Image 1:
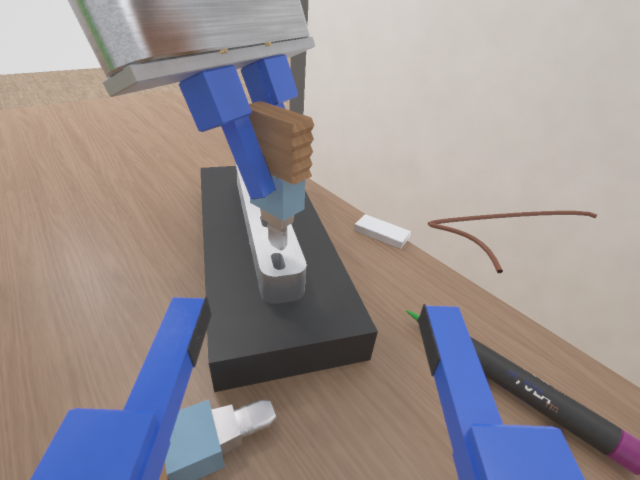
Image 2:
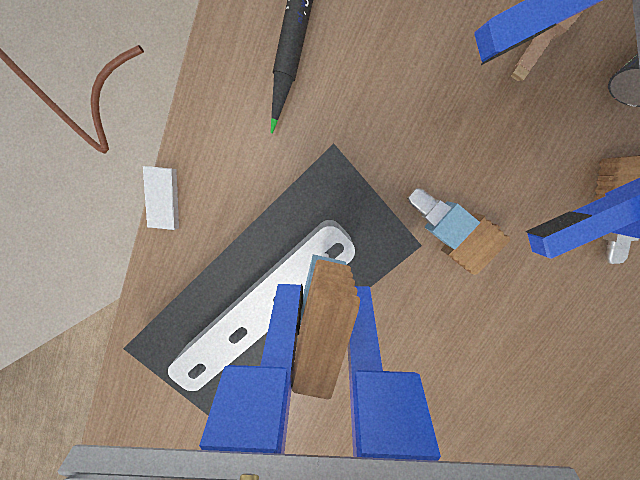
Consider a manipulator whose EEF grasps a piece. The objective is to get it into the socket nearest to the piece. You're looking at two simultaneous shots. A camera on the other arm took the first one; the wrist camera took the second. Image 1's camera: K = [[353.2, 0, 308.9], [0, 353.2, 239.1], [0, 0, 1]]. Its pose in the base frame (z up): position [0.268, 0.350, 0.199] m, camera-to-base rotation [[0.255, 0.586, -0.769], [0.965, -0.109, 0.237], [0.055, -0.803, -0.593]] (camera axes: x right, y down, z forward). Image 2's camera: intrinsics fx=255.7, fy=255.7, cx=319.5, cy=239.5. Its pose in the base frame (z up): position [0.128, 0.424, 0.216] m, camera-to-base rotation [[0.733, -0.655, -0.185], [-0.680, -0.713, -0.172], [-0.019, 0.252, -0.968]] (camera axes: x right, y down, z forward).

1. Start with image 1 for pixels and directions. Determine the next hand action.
Turn the piece 34° clockwise, as seen from its rear end. Move the piece 7.9 mm closer to the camera. Then guide it straight in.

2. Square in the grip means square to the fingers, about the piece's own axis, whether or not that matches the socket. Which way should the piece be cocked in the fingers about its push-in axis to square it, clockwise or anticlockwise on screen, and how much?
anticlockwise, 12°

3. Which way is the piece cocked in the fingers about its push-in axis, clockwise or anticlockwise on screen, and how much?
clockwise, 12°
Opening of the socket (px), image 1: [277, 261]
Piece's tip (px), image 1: [277, 246]
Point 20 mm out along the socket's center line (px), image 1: [278, 235]
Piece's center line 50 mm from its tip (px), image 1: [276, 176]
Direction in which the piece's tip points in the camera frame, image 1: [-0.04, 0.80, 0.60]
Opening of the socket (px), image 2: [332, 253]
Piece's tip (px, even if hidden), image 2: [322, 261]
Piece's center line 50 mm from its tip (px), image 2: [323, 299]
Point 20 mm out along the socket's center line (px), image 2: [333, 263]
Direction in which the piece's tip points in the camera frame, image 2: [0.01, -0.26, 0.96]
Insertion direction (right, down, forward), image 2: [0.02, -0.25, 0.97]
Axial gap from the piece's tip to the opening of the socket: 5.6 mm
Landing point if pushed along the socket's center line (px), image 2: [323, 259]
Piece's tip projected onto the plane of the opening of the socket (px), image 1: [277, 253]
